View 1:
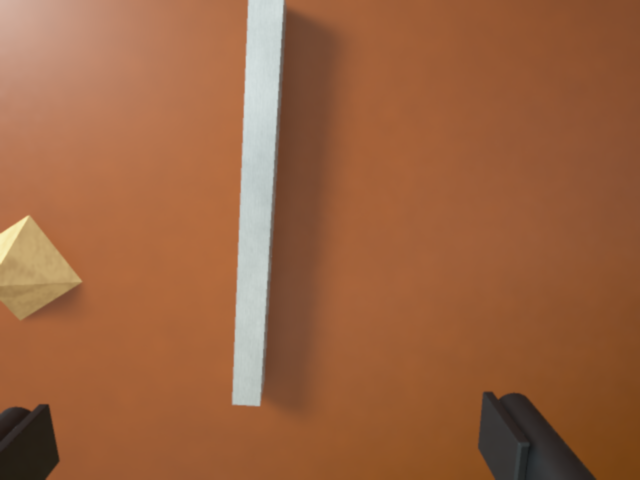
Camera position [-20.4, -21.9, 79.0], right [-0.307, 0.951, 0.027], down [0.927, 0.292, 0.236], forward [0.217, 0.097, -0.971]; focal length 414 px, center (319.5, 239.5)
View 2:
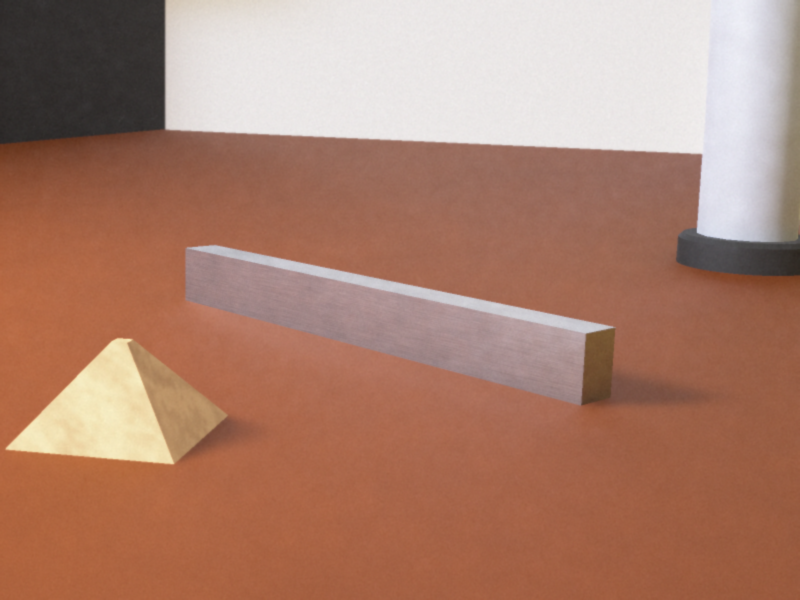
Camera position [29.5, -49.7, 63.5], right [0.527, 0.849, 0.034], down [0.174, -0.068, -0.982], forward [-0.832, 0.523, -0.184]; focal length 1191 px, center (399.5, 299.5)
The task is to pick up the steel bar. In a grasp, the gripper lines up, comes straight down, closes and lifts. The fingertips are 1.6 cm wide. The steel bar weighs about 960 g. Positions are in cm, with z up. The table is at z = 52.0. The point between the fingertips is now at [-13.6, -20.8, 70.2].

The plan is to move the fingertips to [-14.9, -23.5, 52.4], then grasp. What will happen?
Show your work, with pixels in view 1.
Open fingertips: [179, 216] and [339, 213]
Their height above the table: 0.4 cm
Way in: clear.
The fingers overlap it by 2.3 cm from their tips.
Width at the pads: 1.9 cm
Once gripped, the pads press on it about 5° from head-on.
Weight: about 960 g
Center of mass: [257, 217], 0.0 cm horizontally from the middle of where it's gripped
The pads can hold that.
Answer: It's held firmly, and lifts cleanly.

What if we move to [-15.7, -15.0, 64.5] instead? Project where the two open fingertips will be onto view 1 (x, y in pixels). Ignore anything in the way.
[311, 321] and [580, 314]

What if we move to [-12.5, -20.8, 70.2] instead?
[48, 469] and [462, 456]

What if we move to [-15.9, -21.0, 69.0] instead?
[90, 323] and [488, 313]

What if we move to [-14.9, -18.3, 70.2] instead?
[172, 414] and [594, 402]

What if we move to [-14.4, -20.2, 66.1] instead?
[150, 333] and [457, 326]

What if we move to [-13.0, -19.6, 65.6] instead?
[163, 365] and [452, 358]

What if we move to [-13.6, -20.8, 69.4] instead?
[74, 410] and [467, 399]
